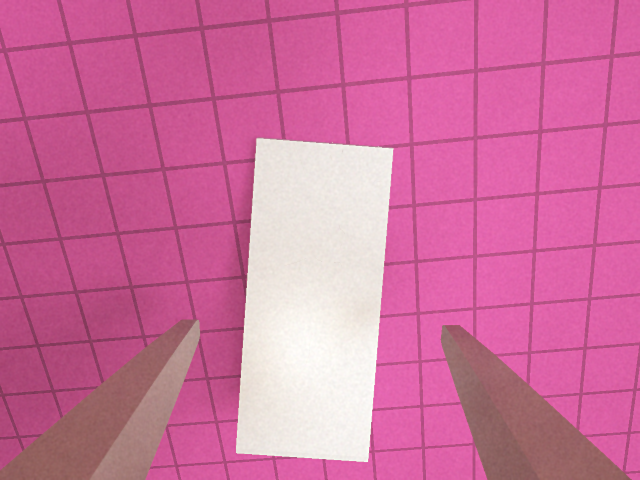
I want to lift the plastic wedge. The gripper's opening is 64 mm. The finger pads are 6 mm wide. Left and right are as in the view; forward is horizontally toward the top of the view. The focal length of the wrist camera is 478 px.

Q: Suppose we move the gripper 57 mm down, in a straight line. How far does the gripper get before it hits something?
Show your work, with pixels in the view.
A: Path of the gripper's tip: (320, 329) to (321, 252)
Height above the table: 45 mm to -13 mm
After 46 mm, a finger hits the table at (419, 272).
Answer: About 46 mm

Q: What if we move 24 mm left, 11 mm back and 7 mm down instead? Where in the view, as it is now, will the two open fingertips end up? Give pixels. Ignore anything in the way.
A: (125, 348) and (349, 353)

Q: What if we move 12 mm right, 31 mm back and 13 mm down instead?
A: (255, 393) and (461, 398)

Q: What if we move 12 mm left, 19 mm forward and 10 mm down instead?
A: (160, 245) and (395, 249)

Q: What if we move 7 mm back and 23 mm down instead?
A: (219, 310) and (422, 314)
